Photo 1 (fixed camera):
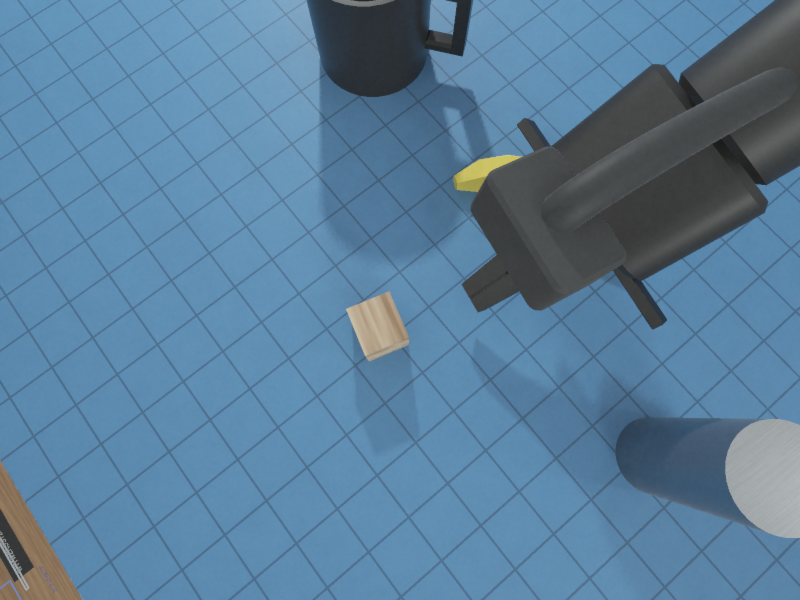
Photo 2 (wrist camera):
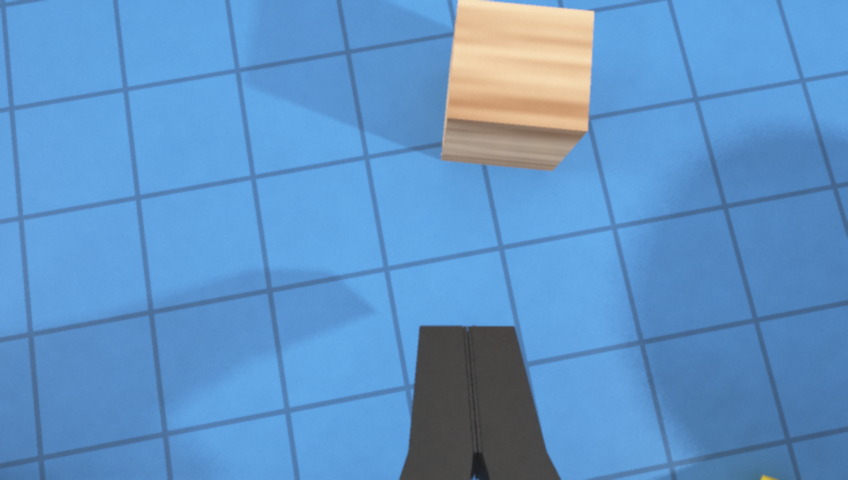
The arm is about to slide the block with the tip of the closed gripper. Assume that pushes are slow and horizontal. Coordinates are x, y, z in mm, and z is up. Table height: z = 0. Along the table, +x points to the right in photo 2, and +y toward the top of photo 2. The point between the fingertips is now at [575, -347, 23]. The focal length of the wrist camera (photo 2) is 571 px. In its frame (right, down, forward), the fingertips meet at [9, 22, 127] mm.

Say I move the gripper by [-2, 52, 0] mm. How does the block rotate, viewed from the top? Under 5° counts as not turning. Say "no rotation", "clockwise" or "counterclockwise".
clockwise

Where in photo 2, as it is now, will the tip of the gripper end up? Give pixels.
[455, 117]

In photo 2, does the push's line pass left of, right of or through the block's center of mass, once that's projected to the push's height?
Left of it
